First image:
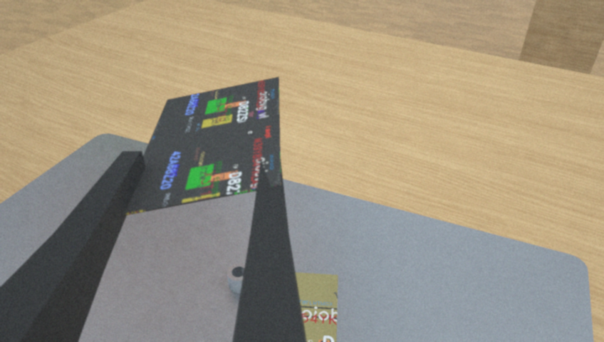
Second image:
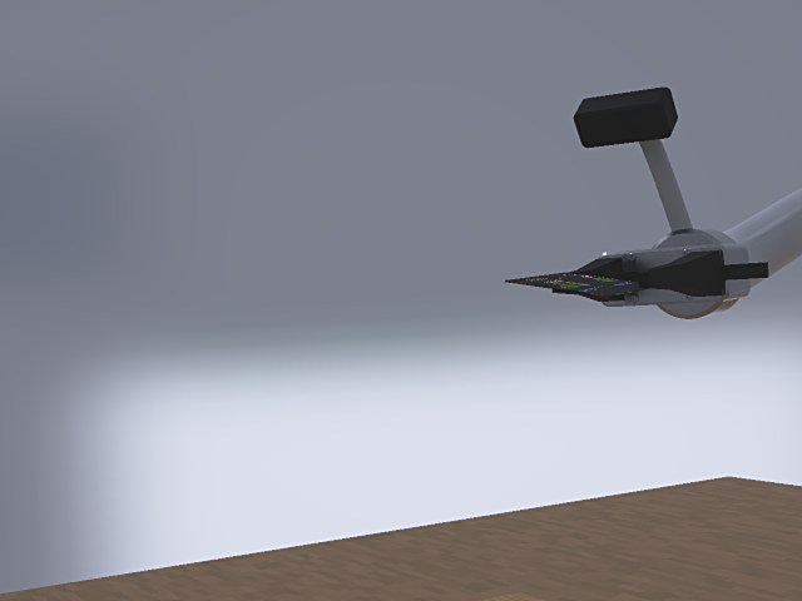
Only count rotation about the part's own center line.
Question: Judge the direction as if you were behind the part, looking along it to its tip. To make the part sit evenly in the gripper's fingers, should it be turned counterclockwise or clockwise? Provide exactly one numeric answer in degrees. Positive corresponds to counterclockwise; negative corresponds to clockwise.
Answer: -11.1
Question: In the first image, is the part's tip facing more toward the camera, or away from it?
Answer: Away
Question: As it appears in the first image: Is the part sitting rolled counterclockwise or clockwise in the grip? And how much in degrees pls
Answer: Counterclockwise, 11.1°
